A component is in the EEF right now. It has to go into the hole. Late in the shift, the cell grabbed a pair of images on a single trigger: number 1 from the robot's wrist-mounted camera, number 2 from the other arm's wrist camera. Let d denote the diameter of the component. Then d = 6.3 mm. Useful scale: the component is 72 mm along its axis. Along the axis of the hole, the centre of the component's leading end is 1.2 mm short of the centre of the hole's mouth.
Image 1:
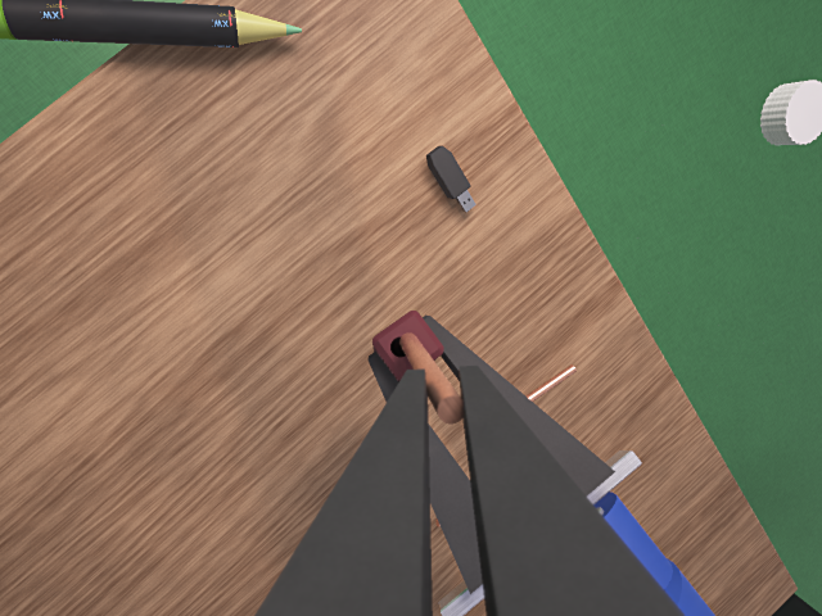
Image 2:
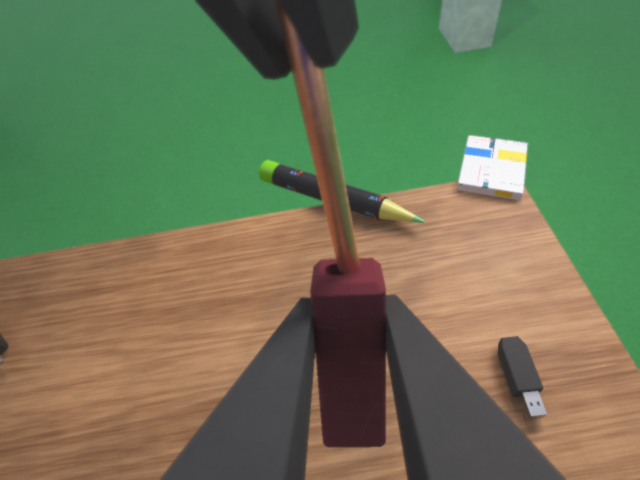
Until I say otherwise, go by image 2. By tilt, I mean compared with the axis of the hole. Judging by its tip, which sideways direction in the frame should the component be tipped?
Left
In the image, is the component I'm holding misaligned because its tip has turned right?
Yes
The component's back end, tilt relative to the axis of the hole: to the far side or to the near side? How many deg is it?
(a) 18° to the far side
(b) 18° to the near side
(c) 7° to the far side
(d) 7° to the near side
b
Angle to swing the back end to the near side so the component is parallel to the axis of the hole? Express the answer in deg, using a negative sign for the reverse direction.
-18
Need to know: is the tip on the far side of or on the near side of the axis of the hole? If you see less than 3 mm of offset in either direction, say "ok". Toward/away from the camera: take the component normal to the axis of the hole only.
ok
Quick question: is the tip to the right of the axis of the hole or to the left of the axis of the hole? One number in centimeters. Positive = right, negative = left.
0.3
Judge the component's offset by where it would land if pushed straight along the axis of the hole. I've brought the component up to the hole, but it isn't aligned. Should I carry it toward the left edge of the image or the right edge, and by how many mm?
The left edge, 3 mm
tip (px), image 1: (408, 341)
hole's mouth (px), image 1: (400, 346)
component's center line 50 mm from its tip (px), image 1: (433, 381)
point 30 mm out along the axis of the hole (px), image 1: (403, 335)
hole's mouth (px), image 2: (337, 269)
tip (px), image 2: (349, 265)
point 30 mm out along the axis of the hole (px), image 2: (331, 165)
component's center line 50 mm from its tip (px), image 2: (312, 94)
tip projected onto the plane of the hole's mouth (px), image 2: (349, 268)
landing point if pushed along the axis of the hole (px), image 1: (408, 341)
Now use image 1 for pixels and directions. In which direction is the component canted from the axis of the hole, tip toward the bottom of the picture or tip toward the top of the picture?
up
